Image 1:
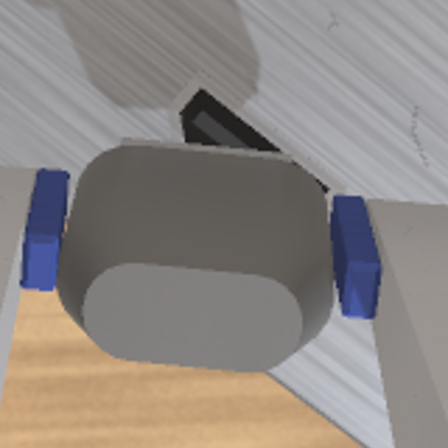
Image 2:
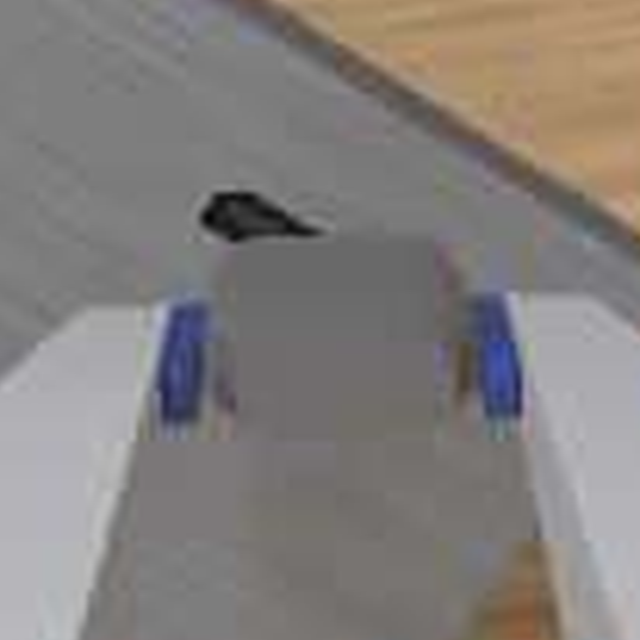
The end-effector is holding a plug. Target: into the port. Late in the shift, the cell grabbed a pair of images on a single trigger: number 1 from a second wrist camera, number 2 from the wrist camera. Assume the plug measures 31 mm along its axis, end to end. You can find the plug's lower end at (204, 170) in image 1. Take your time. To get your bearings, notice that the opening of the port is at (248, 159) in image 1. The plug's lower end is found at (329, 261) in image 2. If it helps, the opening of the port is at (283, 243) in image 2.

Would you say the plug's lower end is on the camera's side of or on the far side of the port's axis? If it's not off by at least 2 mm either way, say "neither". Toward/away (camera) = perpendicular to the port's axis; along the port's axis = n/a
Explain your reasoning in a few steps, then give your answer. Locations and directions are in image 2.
Image 2: tip at (329, 261), port at (283, 243)
Image 1: tip at (204, 170), port at (248, 159)
Let g be the gap along the axis, d the offset away from image 2's camera, and s the offset to the right in image 2
s ≈ 3.8 mm
In image 2 it looks 1.3 mm out along the axis: 0.29 g + 0.96 d - 0.04 s = 1.3
In image 1 it looks 0.5 mm out along the axis: 0.3 g - 0.92 d - 0.24 s = 0.5
Solving: g = 4.9 mm, d = 0.0 mm
Answer: neither
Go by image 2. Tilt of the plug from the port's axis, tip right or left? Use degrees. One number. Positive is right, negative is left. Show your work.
Tip at (329, 261)
30 mm back along its center line: (346, 381)
If it were straight, that would be at (330, 391)
The difference has a component of 15.1 px right
At about 14.75 px/mm, that's 15.1 / 14.75 = 1.0 mm
Its back end leans asin(1.0 / 30) = 2° that way, so its tip points left
Answer: -2
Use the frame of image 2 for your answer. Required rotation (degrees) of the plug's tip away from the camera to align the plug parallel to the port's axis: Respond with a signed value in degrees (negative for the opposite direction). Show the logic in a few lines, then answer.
Tip at (329, 261)
30 mm back along its center line: (346, 381)
If it were straight, that would be at (330, 391)
The difference has a component of 9.8 px towards the camera
At about 13.81 px/mm, that's 9.8 / 13.81 = 0.7 mm
Its back end leans asin(0.7 / 30) = 1° that way, so its tip points away from the camera
Answer: -1
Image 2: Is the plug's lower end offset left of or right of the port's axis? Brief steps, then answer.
Tip at (329, 261), port at (283, 243)
Gap along the axis ≈ 4.8 mm
Pushed straight in, it lands at (328, 244)
Its miss has a component of 45.6 px right
Scale that way ≈ 11.93 px/mm
Offset = 45.6 / 11.93 = 3.8 mm
Answer: right
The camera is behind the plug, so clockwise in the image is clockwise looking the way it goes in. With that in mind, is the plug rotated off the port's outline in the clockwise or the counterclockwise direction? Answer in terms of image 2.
It's rotated off in the counterclockwise direction.
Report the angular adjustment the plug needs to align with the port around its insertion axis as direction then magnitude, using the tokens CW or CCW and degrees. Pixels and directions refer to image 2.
CW 34
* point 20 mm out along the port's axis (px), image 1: (256, 239)
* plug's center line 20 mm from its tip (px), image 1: (197, 258)
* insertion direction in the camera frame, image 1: [-0.01, -0.33, 0.94]
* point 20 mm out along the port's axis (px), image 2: (278, 319)
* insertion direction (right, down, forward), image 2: [-0.01, -0.33, 0.94]
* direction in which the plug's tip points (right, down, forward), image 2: [-0.04, -0.31, 0.95]
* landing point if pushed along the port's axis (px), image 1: (203, 152)
